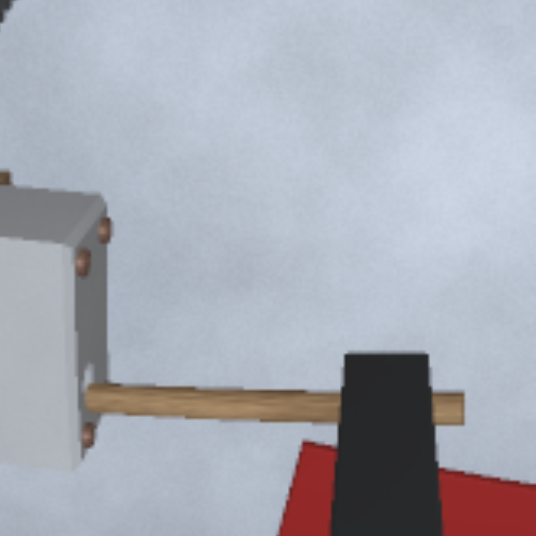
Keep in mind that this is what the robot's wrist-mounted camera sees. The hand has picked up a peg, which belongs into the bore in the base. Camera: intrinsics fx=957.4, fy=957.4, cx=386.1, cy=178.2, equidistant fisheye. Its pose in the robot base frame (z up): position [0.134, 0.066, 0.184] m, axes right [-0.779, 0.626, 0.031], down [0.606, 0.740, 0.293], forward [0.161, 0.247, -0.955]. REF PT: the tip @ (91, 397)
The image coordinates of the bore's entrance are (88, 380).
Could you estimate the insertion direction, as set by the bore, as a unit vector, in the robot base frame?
[0.71, -0.70, 0.00]
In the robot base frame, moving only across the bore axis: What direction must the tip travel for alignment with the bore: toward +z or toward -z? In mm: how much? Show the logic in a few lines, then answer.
Move toward the bottom of the picture ≈ -3.2 mm, along [0.60, 0.61, 0.52]
Move further from the camera ≈ 3.1 mm, along [0.36, 0.37, -0.86]
z: -3.2 × 0.52 + 3.1 × -0.86 = -4.3 mm
Answer: -z, 4.3 mm
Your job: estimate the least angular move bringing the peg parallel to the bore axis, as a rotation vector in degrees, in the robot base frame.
[-7, -7, -10]
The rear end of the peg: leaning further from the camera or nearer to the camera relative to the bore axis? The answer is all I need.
nearer
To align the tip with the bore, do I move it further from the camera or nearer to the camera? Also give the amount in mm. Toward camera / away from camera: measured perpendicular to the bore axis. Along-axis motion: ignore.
Can't tell exactly from this view: somewhere between 5.0 mm nearer and 7.0 mm further. A closer look or another angle would help.
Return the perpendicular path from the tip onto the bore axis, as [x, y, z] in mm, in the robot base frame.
[-0.8, -0.8, -4.3]
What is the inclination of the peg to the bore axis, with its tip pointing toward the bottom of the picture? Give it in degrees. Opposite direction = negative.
3
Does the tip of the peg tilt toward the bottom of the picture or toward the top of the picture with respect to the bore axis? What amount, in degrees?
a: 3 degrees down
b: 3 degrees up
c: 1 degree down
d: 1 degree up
a
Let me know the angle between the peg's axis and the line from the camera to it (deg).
64 degrees
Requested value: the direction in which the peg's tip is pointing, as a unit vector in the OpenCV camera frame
[-0.99, 0.03, 0.16]
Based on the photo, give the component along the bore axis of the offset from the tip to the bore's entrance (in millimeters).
1.8 mm
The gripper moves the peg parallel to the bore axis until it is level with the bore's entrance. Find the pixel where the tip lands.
(82, 396)
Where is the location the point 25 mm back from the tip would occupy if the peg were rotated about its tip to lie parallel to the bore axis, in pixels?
(222, 412)
